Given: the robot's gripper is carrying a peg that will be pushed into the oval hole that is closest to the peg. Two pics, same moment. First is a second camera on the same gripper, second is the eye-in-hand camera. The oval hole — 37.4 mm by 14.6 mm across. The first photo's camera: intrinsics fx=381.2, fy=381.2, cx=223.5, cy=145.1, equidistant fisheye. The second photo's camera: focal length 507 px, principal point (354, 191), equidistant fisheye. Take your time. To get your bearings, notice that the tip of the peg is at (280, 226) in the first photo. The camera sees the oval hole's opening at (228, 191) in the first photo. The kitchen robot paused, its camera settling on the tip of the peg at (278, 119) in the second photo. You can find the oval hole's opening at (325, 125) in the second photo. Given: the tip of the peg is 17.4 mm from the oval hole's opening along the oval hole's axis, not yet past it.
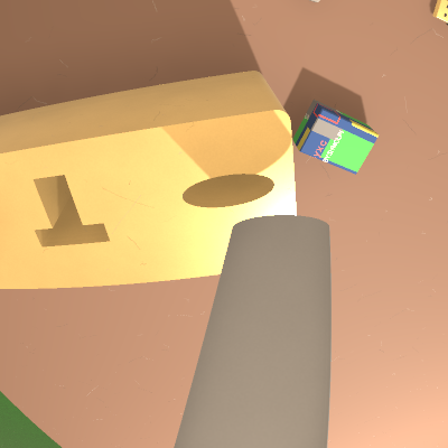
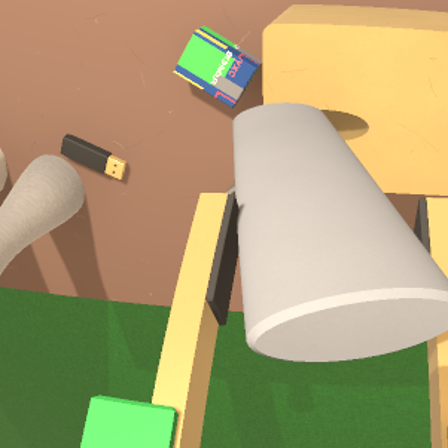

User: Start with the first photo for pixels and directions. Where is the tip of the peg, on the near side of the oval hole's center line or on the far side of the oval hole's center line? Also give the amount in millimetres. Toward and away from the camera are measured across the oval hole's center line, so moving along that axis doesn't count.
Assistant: 9.9 mm to the far side
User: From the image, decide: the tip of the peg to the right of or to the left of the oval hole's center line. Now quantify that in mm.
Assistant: 16.7 mm right
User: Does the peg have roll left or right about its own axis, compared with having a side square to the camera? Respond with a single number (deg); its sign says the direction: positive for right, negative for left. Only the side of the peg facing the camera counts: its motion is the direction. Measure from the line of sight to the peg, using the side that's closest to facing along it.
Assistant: -9
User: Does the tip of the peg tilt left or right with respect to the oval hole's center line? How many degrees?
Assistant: 15° right
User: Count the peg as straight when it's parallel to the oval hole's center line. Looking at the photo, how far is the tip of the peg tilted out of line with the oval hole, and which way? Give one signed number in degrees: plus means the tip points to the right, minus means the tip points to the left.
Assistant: 15°
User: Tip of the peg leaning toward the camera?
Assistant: Yes
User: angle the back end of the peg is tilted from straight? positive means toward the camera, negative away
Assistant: -4°
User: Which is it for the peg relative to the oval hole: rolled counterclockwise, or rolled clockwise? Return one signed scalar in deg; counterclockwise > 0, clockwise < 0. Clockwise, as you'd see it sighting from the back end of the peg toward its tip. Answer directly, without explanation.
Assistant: 2
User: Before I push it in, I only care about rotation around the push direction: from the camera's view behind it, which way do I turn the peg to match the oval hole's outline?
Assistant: Clockwise
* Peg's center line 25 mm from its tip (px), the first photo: (274, 278)
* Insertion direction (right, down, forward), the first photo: [-0.05, -0.40, 0.92]
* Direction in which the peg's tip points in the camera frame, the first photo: [0.18, -0.51, 0.84]
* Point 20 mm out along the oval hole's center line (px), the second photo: (321, 143)
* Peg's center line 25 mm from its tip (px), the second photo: (285, 136)
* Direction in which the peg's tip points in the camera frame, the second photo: [-0.23, -0.38, 0.90]
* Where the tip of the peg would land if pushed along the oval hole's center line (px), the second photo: (285, 105)
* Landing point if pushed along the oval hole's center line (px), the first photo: (273, 202)
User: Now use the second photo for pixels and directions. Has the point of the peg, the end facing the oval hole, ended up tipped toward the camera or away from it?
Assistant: Away from it
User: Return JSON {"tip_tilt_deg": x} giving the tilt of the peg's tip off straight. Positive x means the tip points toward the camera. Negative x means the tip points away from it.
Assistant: {"tip_tilt_deg": -10}
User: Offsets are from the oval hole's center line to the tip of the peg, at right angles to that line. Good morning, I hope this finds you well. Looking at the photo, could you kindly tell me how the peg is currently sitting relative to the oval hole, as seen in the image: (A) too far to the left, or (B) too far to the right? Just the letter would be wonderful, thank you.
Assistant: A
